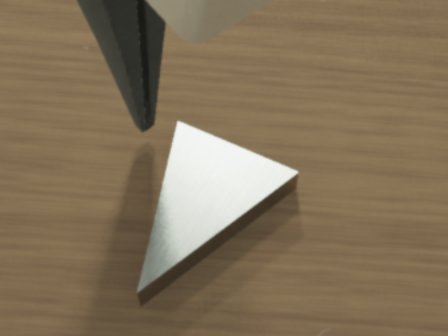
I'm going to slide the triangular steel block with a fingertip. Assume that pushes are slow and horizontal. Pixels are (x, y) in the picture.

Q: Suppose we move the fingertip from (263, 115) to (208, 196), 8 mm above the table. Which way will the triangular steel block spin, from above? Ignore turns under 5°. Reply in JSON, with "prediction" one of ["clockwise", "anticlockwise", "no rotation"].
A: {"prediction": "no rotation"}
